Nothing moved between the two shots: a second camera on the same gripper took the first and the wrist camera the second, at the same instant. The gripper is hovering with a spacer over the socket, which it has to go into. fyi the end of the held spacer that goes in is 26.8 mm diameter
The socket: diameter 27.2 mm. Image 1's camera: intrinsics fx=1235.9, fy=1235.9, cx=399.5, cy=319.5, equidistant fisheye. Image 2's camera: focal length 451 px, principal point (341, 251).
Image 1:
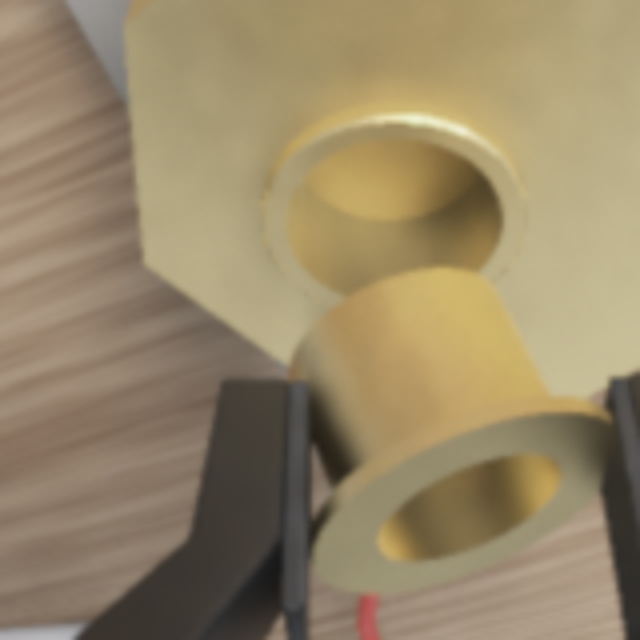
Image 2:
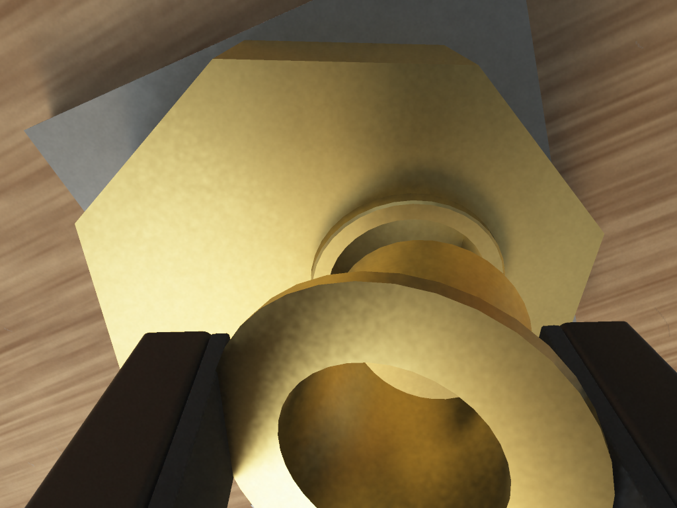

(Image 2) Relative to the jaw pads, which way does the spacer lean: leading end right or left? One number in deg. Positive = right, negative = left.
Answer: 19
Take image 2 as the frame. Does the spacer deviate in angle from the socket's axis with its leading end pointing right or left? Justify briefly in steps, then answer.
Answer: Leading end at (425, 333)
20 mm back along its center line: (392, 439)
If it were straight, that would be at (458, 470)
The difference has a component of 57.2 px left
At about 10.37 px/mm, that's 57.2 / 10.37 = 5.5 mm
Its back end leans asin(5.5 / 20) = 16° that way, so its leading end points right
So: Right
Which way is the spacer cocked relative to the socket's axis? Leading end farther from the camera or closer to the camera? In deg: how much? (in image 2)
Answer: Farther, 14°
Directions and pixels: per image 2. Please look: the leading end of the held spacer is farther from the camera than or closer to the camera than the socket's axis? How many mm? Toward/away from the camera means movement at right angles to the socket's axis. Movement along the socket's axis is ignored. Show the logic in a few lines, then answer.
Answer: Image 2: leading end at (425, 333), socket at (407, 290)
Image 1: leading end at (397, 344), socket at (395, 226)
Let g be the gap along the axis, d the offset away from image 2's camera, and s the offset to the right in image 2
s ≈ 1.2 mm
In image 2 it looks 6.1 mm out along the axis: 0.59 g + 0.8 d - 0.01 s = 6.1
In image 1 it looks 13.9 mm out along the axis: 0.65 g - 0.75 d + 0.14 s = 13.9
Solving: g = 16.2 mm, d = -4.3 mm
So: Closer, 4.3 mm
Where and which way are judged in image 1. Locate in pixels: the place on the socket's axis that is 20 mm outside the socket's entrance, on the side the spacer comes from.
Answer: (400, 341)
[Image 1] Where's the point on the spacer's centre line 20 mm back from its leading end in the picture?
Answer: (460, 486)
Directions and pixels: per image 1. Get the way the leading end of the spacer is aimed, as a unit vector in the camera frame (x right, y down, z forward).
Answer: [-0.35, -0.76, 0.54]
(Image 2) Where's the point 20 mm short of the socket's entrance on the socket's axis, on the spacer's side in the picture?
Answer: (426, 378)
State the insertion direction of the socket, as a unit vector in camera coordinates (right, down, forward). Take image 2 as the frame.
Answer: [0.00, -0.51, 0.86]
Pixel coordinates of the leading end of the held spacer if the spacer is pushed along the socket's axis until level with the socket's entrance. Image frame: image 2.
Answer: (409, 268)
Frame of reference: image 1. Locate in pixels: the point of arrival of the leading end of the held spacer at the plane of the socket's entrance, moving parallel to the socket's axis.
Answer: (393, 253)
